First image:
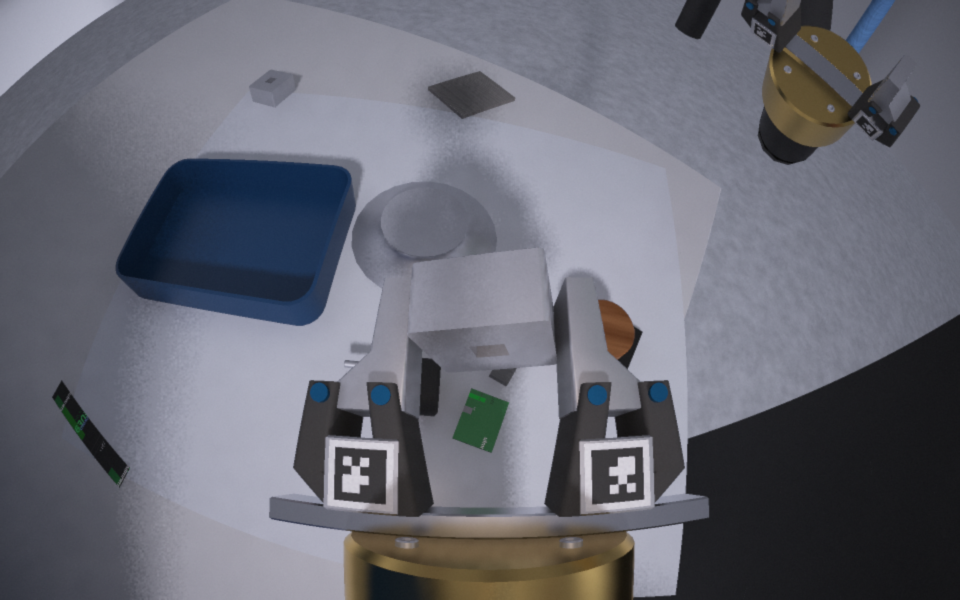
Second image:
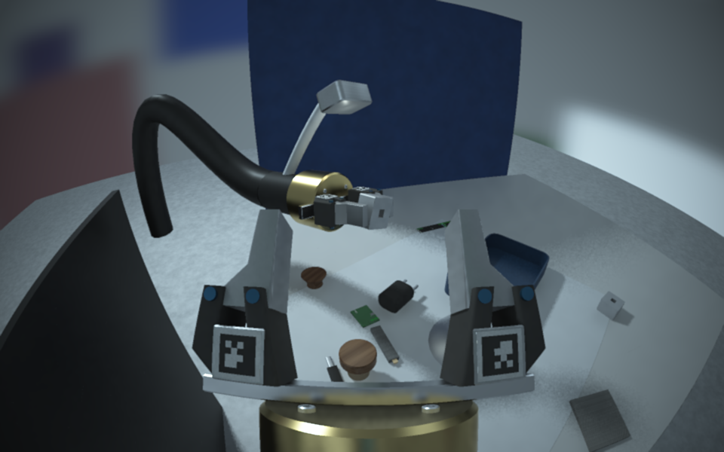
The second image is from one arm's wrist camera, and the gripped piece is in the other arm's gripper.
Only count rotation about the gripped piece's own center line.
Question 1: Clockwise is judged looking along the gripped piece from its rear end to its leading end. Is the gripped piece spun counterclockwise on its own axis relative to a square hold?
yes

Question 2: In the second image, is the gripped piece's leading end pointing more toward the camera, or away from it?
toward

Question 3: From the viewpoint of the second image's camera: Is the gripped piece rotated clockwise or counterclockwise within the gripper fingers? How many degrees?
12° clockwise

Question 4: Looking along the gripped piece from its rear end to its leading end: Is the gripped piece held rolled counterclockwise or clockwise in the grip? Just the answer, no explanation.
counterclockwise
